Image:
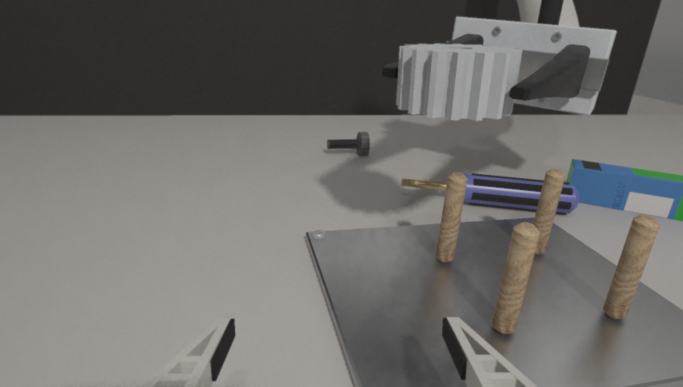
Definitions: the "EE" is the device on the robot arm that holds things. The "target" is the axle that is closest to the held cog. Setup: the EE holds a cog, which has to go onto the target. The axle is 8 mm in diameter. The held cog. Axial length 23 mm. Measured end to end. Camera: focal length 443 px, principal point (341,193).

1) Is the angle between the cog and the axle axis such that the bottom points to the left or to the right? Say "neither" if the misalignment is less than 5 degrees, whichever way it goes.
neither
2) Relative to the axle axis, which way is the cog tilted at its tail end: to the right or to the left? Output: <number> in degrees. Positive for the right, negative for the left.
-2
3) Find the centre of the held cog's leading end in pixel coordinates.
(452,107)
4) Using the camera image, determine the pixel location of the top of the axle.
(458,173)
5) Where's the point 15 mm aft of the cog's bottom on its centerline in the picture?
(457,68)
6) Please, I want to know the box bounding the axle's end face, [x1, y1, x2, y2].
[452, 172, 463, 175]
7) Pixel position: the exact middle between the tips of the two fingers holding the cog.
(448,82)
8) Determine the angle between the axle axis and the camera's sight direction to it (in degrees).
71
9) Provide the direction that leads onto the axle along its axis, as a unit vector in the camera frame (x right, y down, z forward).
[-0.05, 0.92, 0.38]
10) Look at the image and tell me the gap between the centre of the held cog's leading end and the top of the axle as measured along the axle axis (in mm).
26.8
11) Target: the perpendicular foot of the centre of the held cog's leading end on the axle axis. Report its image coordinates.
(468,109)
